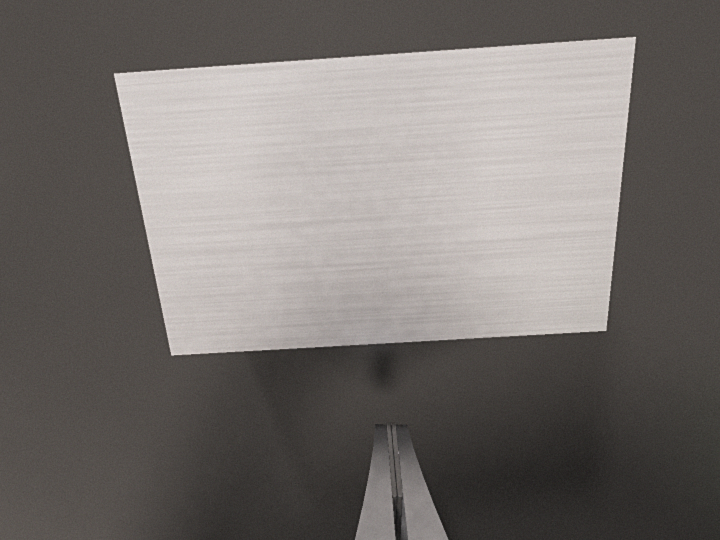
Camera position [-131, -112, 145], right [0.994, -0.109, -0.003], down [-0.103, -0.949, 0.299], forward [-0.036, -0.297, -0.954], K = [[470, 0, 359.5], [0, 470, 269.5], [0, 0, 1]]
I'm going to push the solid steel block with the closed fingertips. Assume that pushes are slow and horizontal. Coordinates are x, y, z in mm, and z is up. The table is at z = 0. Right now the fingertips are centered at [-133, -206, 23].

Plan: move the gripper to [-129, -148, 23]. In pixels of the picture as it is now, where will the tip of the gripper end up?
[383, 259]

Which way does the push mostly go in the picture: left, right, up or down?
up

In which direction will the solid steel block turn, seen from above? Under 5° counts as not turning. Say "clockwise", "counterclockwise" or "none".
none
